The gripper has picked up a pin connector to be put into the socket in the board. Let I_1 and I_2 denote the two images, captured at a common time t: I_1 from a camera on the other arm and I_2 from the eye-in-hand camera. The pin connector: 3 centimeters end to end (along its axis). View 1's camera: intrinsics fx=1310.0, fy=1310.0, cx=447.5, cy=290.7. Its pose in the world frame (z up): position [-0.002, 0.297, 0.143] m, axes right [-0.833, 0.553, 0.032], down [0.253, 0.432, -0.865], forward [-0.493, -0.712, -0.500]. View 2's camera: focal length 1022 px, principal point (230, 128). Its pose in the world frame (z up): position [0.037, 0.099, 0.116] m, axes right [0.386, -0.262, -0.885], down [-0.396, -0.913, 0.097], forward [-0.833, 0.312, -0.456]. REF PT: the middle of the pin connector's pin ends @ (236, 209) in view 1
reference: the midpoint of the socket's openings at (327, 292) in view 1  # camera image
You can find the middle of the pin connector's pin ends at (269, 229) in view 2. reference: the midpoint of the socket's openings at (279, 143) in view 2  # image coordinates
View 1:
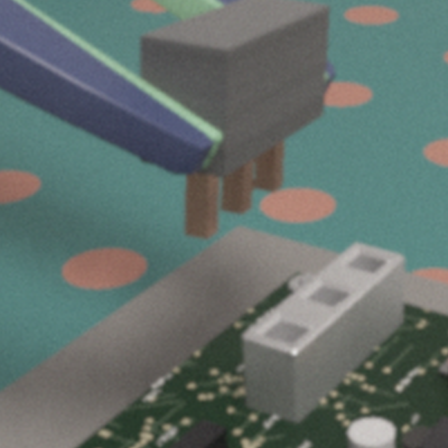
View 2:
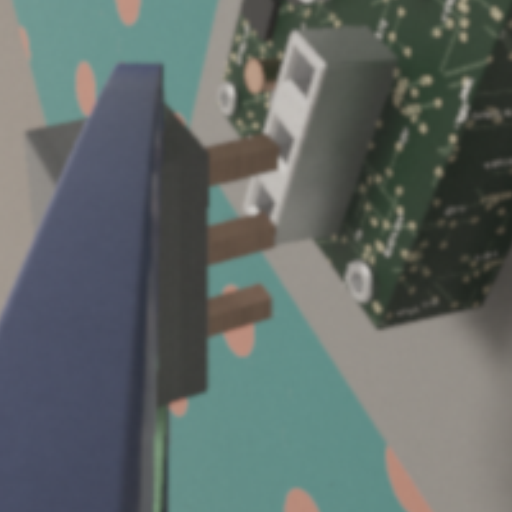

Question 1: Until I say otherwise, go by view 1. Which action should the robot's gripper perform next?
Swing the pin connector's back end 4 degrees to the left and 6 degrees toward the viewer, pivoting on its leading end. Twist it 9 degrees clockwise, as seen from its back end. Move the pin connector 13.5 mm to the right and 9.5 mm toward the viewer. Then push it straight in.
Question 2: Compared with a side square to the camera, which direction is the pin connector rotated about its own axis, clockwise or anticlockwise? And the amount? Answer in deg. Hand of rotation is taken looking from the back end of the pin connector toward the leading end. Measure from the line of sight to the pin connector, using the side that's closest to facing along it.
25 degrees clockwise
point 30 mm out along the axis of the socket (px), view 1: (324, 111)
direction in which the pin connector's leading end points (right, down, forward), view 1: [-0.09, 0.92, 0.39]
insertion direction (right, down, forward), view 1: [-0.03, 0.87, 0.50]
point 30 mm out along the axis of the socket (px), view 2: (85, 166)
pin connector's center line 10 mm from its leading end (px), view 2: (199, 248)
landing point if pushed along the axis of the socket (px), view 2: (333, 218)
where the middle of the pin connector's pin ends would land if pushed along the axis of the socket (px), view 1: (239, 265)
